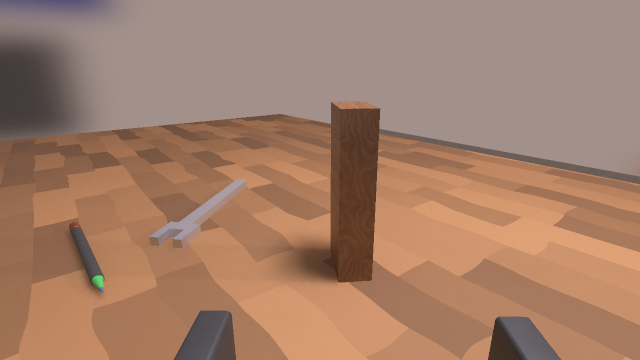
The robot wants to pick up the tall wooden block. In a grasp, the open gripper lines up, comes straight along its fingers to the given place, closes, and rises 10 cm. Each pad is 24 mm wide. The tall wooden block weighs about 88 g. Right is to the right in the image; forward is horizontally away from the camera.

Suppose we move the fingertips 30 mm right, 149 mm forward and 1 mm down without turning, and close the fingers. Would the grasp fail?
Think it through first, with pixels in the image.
Open fingertips: [321, 191] and [436, 192]
Their height above the table: 62 mm
Way in: clear.
The fingers overlap it by 26 mm from their tips.
Width at the pads: 33 mm
Once gripped, the pads press on it head-on.
Weight: about 88 g
Center of mass: [351, 190]
The pads can hold that.
Answer: No

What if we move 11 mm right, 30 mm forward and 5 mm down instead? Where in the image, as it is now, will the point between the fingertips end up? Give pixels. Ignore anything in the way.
[378, 296]

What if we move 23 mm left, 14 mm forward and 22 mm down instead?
[297, 358]
